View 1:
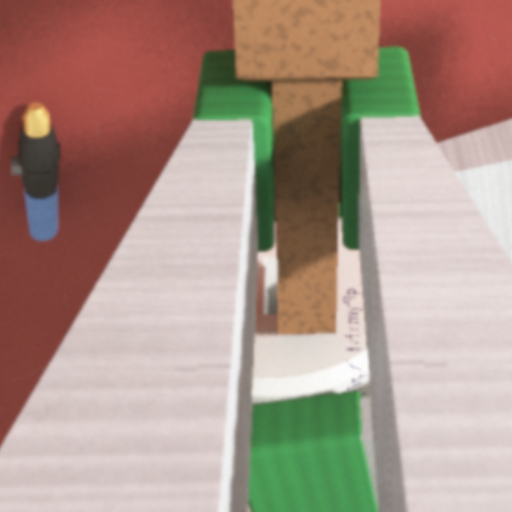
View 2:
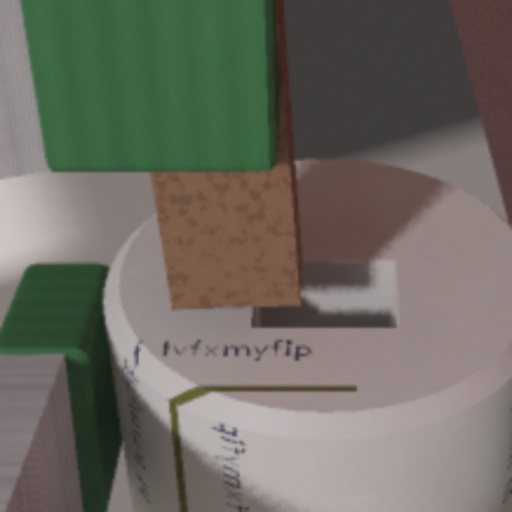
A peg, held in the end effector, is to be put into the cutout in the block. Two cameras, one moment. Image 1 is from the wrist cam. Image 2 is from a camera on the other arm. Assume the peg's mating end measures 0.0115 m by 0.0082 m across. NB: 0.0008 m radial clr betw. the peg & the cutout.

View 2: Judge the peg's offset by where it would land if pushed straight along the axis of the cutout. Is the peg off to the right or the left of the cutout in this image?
The left

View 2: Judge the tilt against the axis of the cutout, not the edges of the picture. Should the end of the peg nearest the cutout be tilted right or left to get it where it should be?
left

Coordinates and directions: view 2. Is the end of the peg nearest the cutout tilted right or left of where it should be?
right

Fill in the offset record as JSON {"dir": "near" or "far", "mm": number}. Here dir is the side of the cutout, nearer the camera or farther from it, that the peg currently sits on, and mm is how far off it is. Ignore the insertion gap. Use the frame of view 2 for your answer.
{"dir": "near", "mm": 1.2}
